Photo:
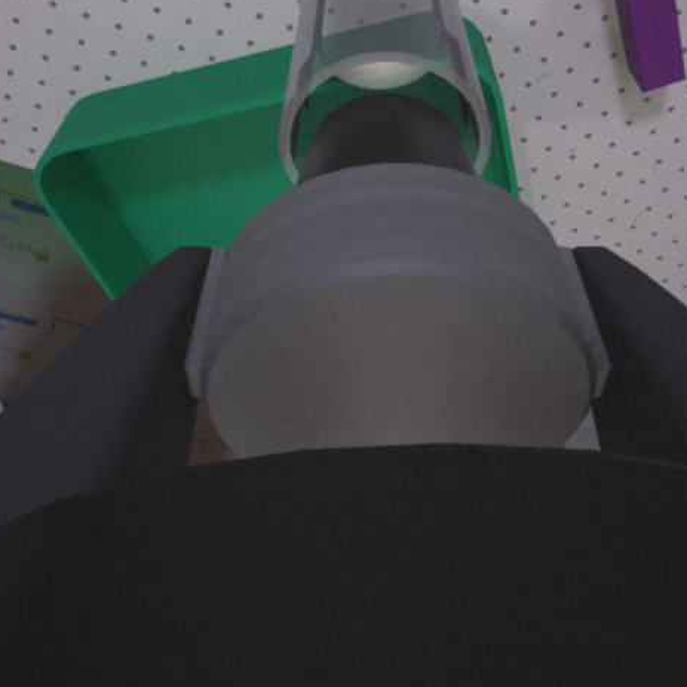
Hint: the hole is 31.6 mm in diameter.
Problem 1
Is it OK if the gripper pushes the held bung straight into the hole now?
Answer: Yes. It's lined up and straight, so push it straight in.
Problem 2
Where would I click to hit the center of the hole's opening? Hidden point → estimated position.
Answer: [384, 146]
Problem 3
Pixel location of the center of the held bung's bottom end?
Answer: [386, 159]
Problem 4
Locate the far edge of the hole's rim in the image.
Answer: [387, 218]
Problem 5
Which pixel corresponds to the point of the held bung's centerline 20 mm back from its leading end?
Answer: [389, 243]
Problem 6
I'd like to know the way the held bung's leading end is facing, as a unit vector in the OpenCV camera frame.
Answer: [0.00, -0.60, 0.80]
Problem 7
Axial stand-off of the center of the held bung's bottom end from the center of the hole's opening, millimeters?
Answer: 3 mm
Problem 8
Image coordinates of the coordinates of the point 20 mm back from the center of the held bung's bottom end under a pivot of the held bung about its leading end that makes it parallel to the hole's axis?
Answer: [389, 244]
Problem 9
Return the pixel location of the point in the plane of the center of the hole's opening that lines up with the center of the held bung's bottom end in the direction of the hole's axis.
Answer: [385, 147]
